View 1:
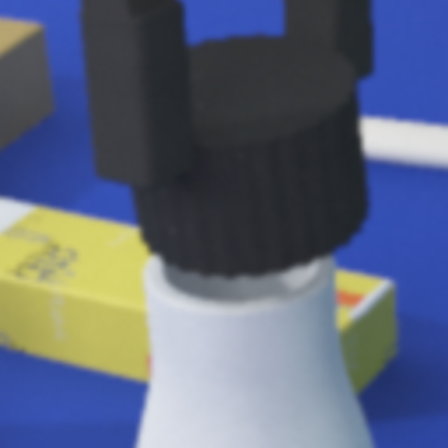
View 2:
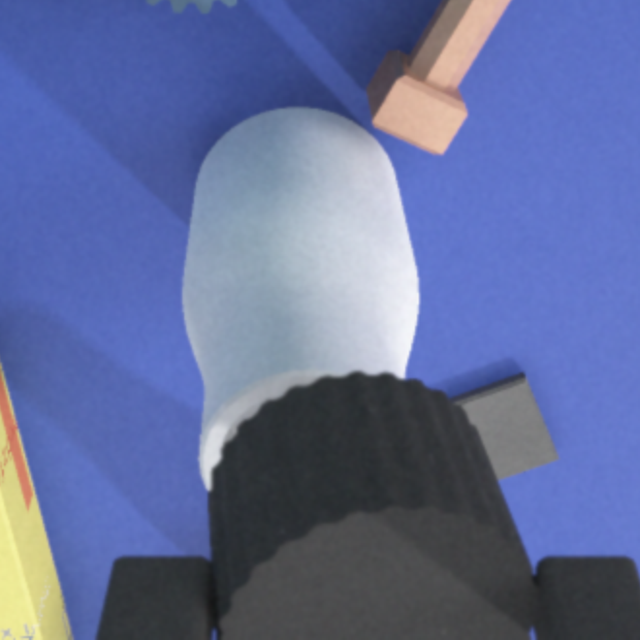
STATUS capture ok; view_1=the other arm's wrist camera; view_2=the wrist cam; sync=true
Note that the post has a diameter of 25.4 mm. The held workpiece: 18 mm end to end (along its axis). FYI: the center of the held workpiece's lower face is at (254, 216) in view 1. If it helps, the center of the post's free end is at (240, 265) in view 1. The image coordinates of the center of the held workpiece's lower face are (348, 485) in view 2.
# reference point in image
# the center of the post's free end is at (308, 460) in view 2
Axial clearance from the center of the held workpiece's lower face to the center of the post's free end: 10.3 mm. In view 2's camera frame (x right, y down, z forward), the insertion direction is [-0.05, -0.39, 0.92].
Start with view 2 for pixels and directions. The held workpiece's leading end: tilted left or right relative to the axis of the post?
left
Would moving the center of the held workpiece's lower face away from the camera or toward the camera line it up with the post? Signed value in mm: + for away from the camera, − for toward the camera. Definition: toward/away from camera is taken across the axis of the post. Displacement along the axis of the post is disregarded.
5.8
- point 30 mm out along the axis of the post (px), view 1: (222, 50)
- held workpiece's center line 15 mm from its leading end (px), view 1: (239, 110)
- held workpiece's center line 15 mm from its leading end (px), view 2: (375, 604)
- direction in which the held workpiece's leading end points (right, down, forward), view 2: [-0.15, -0.39, 0.91]
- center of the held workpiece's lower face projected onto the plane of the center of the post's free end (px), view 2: (342, 418)
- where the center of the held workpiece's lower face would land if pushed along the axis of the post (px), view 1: (259, 288)
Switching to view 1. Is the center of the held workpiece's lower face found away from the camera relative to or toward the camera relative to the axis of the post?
toward
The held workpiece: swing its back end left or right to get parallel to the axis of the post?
right
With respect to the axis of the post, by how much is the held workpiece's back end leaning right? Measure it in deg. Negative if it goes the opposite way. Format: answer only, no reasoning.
-4
